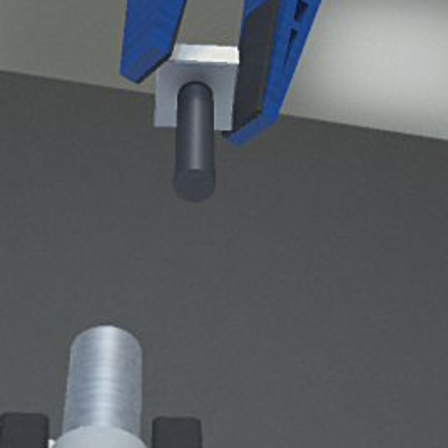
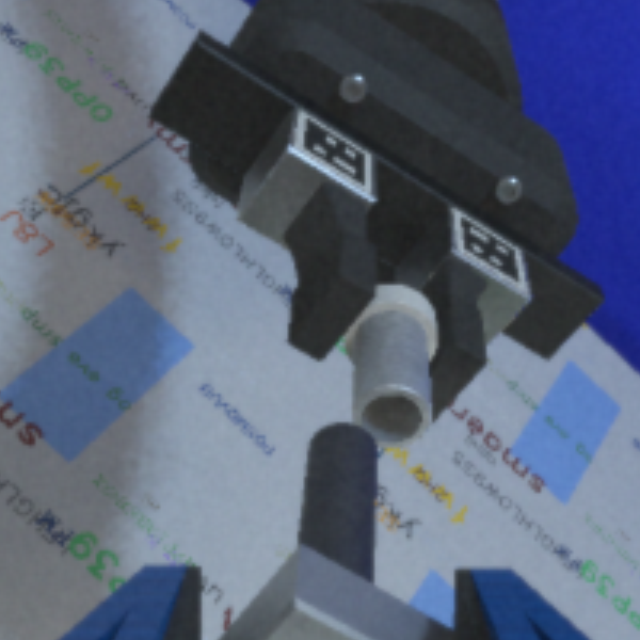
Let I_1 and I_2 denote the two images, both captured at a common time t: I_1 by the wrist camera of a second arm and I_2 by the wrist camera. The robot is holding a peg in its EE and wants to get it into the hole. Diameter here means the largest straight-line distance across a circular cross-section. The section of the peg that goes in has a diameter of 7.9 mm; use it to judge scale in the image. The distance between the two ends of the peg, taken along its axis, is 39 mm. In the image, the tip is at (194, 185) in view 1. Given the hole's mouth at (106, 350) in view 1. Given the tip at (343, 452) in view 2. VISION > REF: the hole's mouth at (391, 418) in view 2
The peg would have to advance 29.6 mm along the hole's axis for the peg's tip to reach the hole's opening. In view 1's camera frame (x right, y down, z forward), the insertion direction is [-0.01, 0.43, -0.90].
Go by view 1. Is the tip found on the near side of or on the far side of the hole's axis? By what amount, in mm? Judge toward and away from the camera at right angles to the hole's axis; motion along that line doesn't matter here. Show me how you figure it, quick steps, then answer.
View 1: tip at (194, 185), hole at (106, 350)
View 2: tip at (343, 452), hole at (391, 418)
Let g be the gap along the axis, d the offset away from view 1's camera, and s the offset to the right in view 1
s ≈ 15.3 mm
In view 1 it looks 29.3 mm out along the axis: 0.72 g - 0.69 d + 0.05 s = 29.3
In view 2 it looks 3.6 mm out along the axis: 0.6 g + 0.63 d - 0.5 s = 3.6
Solving: g = 29.7 mm, d = -10.4 mm
So: near side, 10.4 mm

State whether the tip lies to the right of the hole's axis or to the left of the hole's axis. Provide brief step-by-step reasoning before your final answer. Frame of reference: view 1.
Tip at (194, 185), hole at (106, 350)
Gap along the axis ≈ 29.6 mm
Pushed straight in, it lands at (204, 300)
Its miss has a component of 98.6 px right
Scale that way ≈ 6.45 px/mm
Offset = 98.6 / 6.45 = 15.3 mm
So: right

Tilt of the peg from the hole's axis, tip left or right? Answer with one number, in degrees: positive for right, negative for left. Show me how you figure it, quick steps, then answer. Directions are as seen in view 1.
Tip at (194, 185)
30 mm back along its center line: (195, 99)
If it were straight, that would be at (187, 104)
The difference has a component of 8.0 px right
At about 4.59 px/mm, that's 8.0 / 4.59 = 1.7 mm
Its back end leans asin(1.7 / 30) = 3° that way, so its tip points left
So: -3

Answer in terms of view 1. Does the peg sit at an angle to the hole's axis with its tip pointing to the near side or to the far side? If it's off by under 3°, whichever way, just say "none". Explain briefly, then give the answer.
Tip at (194, 185)
30 mm back along its center line: (195, 99)
If it were straight, that would be at (187, 104)
The difference has a component of 5.0 px to the near side
At about 3.99 px/mm, that's 5.0 / 3.99 = 1.3 mm
Its back end leans asin(1.3 / 30) = 2° that way, so its tip points to the far side
So: none

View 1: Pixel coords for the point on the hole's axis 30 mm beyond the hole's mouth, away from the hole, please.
(113, 229)

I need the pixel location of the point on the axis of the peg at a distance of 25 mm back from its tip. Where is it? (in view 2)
(332, 600)

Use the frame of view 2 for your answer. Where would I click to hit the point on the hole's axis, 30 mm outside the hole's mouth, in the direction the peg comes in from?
(394, 569)

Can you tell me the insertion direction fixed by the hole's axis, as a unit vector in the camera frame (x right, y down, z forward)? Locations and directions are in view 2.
[0.03, -0.57, 0.82]

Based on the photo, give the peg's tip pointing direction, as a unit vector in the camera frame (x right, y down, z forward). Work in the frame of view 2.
[0.05, -0.51, 0.86]

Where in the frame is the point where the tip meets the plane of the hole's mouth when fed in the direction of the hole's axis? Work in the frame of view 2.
(347, 311)
